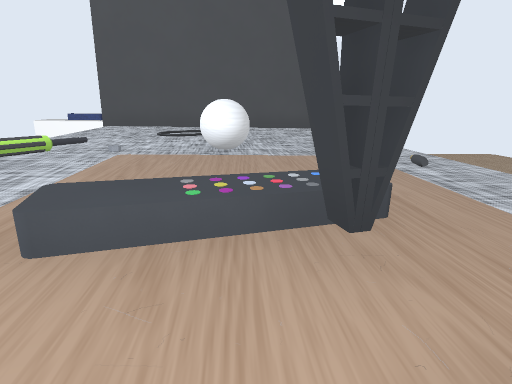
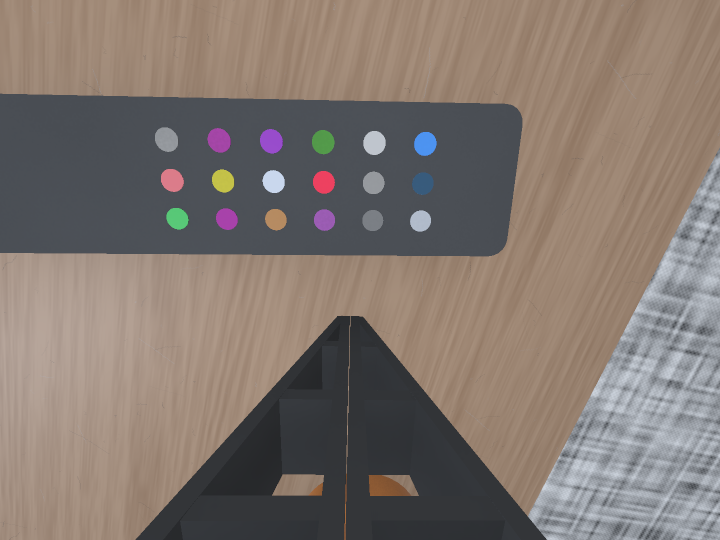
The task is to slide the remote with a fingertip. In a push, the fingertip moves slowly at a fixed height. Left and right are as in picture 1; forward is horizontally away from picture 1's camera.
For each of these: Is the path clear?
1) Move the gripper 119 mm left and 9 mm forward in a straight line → No.
